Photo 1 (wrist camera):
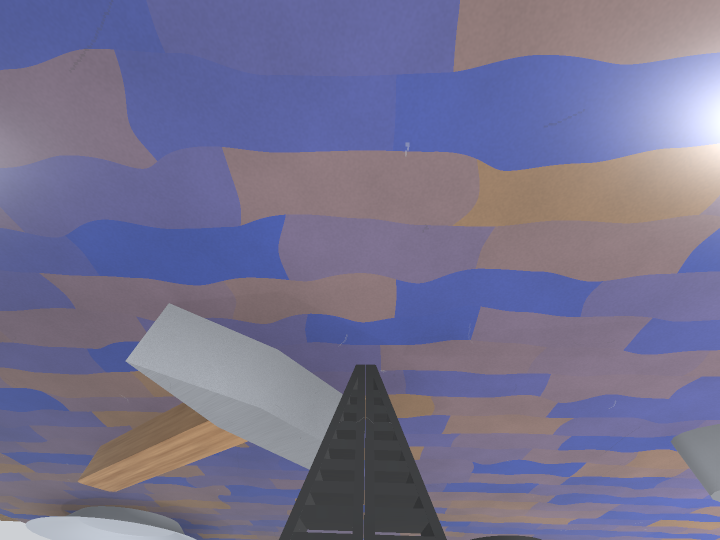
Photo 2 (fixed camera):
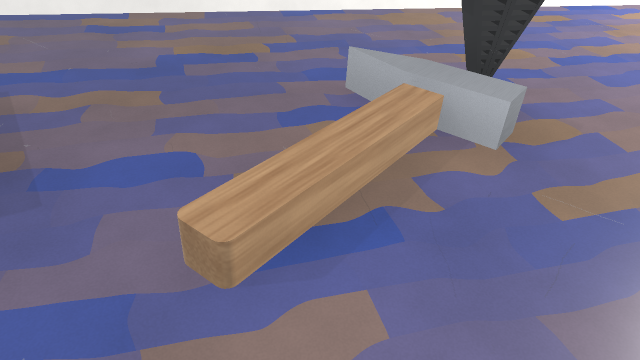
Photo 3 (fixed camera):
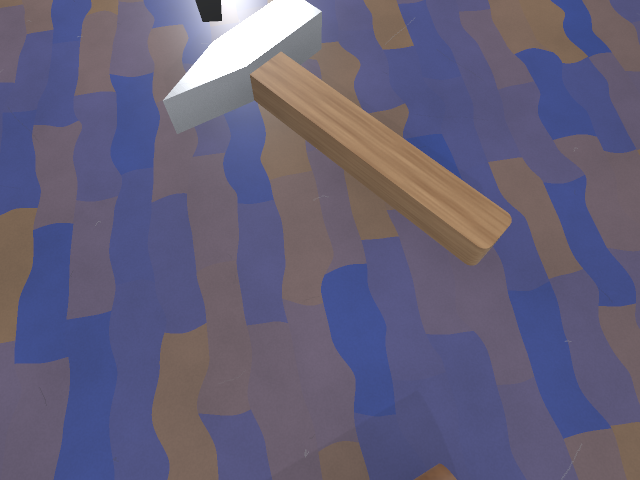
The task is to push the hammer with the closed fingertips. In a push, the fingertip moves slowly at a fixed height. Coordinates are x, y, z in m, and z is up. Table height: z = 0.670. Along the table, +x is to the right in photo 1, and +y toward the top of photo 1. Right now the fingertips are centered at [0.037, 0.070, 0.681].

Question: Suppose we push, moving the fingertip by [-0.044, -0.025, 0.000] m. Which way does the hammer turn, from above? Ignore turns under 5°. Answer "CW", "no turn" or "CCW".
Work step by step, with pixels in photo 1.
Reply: The push goes from [365, 372] to [266, 402].
In photo 1, it goes mostly left.
The center of mass is at [266, 407].
The push's line passes through the center of mass.
Pushing left, through the center of mass, slides it with almost no turn.
Answer: no turn
